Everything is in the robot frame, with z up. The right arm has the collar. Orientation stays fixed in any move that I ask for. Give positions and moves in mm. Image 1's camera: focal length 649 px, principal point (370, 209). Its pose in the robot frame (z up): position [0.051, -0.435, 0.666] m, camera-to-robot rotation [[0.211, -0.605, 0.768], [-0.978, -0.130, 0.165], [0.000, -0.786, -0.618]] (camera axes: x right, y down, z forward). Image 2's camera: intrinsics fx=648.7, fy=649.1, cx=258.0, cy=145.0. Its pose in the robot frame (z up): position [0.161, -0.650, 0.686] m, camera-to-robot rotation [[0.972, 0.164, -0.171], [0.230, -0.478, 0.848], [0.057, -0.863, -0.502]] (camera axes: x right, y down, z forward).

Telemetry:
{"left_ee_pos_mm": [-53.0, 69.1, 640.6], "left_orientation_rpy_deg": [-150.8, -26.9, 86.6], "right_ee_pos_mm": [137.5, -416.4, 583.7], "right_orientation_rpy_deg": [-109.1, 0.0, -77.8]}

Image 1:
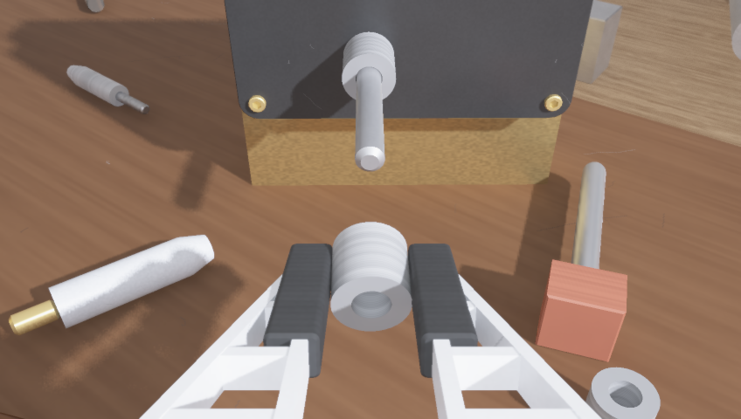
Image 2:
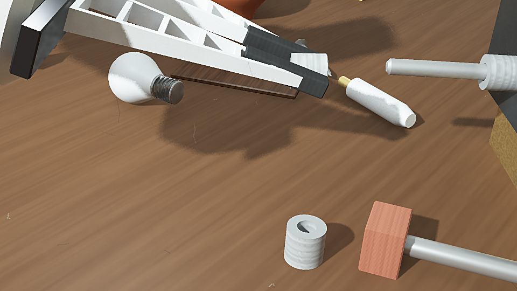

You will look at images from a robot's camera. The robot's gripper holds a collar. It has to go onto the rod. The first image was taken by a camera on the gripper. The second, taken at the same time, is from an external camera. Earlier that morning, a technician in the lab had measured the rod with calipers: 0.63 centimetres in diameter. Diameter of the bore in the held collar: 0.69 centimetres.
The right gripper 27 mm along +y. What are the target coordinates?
[137.5, -389.4, 583.7]
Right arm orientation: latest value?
[-109.1, 0.0, -77.8]
